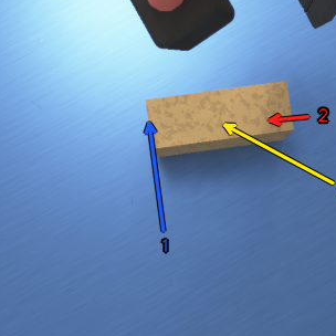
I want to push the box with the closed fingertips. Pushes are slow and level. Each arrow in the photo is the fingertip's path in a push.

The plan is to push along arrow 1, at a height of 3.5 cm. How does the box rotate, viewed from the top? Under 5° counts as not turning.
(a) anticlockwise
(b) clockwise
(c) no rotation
b

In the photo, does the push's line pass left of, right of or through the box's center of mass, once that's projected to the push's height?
Left of it

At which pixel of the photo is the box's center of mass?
(217, 121)

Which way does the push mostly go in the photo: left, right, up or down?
up
